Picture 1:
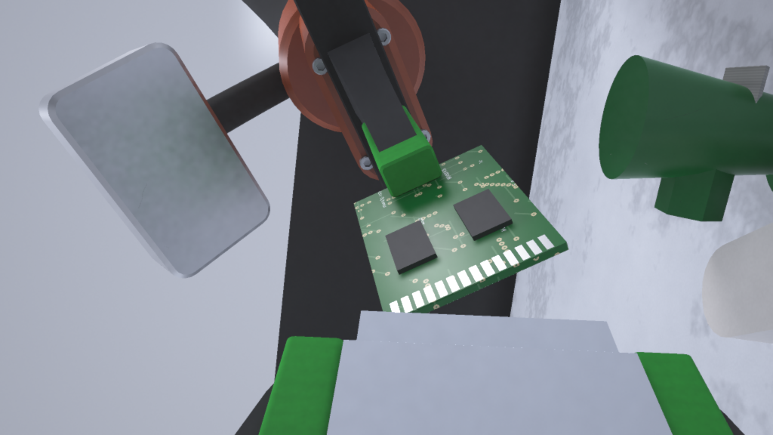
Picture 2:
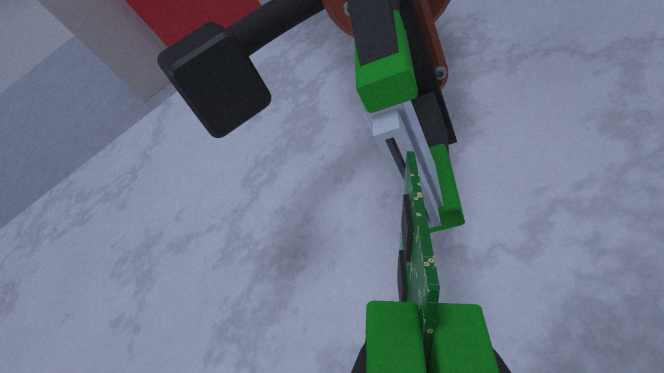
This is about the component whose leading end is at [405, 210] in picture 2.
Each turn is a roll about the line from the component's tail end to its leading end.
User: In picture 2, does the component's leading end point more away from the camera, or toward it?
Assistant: Away
